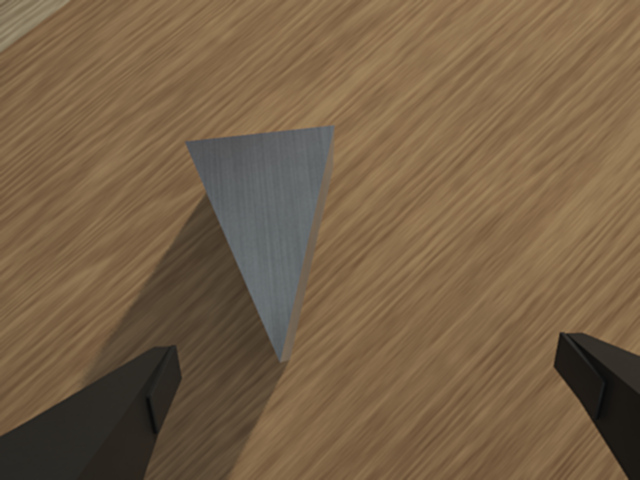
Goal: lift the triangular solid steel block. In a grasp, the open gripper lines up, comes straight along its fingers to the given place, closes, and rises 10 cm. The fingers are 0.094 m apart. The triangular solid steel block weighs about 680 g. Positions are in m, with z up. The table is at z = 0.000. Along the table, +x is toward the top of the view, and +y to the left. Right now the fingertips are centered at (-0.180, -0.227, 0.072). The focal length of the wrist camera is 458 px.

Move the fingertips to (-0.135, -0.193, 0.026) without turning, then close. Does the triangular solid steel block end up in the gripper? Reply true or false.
true

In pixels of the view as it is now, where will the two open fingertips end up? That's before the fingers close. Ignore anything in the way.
(136, 230) and (389, 221)

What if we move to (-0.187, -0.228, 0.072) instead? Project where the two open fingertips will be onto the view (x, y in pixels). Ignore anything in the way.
(182, 387) and (563, 375)

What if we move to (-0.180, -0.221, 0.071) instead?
(156, 361) and (526, 349)

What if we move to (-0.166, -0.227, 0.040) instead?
(213, 312) and (502, 303)

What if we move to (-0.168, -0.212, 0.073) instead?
(123, 310) and (490, 297)

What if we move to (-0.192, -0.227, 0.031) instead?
(216, 392) and (498, 383)

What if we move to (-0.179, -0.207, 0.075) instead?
(96, 355) and (479, 342)
